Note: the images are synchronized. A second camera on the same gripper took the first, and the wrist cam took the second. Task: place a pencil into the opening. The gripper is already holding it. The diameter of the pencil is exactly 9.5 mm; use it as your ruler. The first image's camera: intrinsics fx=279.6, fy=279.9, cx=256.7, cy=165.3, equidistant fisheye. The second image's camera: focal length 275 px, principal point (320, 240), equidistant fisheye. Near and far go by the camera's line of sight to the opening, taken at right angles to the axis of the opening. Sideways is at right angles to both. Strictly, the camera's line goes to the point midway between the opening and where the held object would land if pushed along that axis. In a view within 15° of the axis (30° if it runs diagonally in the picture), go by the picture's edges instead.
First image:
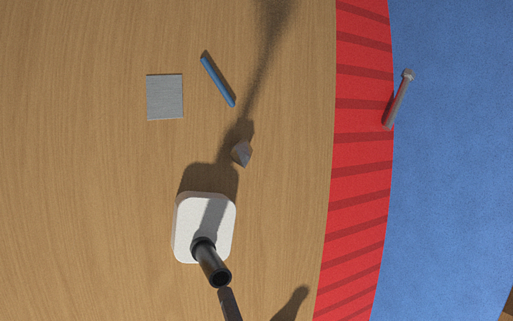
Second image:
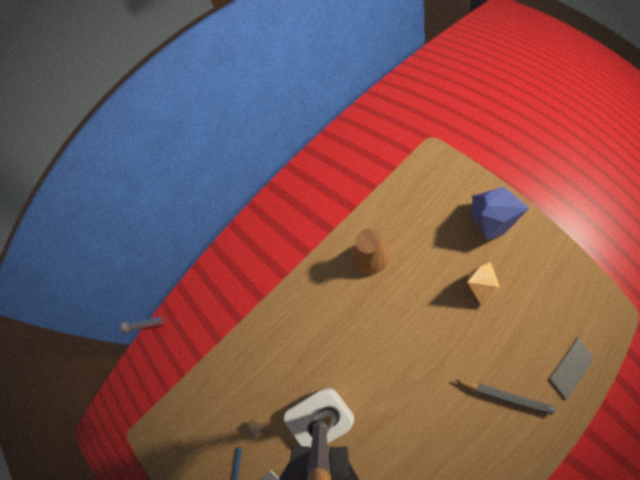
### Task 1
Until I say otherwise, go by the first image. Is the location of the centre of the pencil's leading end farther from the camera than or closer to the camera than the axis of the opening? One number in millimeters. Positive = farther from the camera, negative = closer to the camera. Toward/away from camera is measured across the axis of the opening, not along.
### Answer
4.7
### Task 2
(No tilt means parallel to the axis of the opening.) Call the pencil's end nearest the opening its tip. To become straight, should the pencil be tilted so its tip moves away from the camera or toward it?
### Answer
It should be tilted so its tip moves away from the camera.
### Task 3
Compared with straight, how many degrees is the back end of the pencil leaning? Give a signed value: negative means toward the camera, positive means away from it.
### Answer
+8°
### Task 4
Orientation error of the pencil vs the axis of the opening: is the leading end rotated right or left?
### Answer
right
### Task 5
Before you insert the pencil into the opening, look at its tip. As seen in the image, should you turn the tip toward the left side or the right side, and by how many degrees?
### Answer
The left side, 11 degrees
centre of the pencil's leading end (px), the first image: (224, 290)
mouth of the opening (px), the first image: (220, 278)
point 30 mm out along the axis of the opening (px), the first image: (238, 306)
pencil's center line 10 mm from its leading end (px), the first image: (227, 302)
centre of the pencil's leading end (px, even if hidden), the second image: (320, 427)
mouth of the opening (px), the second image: (316, 429)
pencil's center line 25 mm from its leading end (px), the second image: (319, 435)
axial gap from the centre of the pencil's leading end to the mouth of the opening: 5.7 mm
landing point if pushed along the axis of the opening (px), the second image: (322, 425)
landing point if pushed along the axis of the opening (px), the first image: (221, 285)
